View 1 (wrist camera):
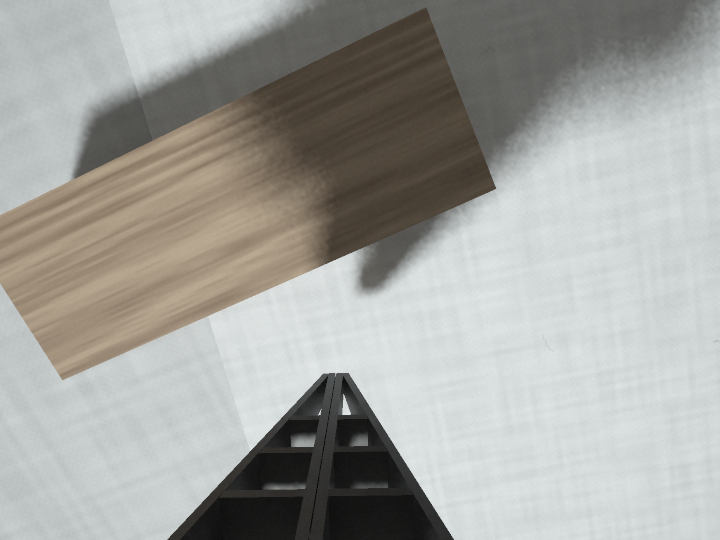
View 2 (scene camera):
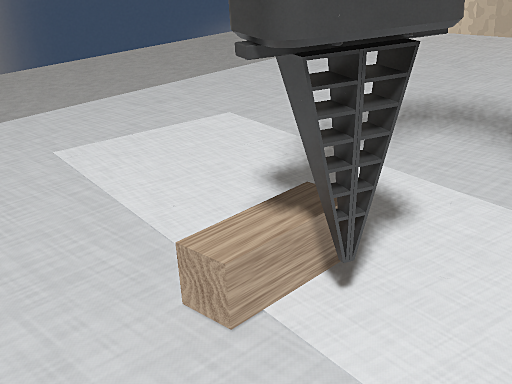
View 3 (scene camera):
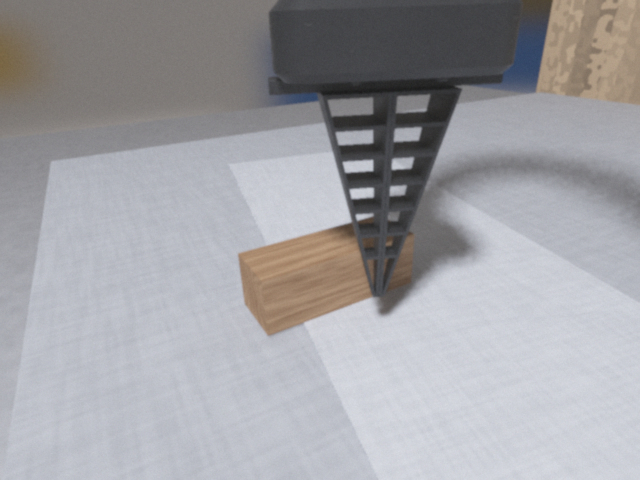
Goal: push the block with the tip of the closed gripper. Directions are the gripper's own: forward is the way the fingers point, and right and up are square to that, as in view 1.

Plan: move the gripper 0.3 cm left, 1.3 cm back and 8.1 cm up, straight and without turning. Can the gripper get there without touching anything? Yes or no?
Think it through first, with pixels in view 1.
Path of the gripper's tip: (336, 381) to (303, 21)
Height above the table: 2.7 cm to 4.0 cm
After 3.0 cm, a finger hits the block at (304, 271).
Answer: No

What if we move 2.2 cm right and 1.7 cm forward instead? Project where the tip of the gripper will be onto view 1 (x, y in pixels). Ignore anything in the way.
(415, 353)

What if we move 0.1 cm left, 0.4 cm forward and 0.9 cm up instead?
(332, 341)
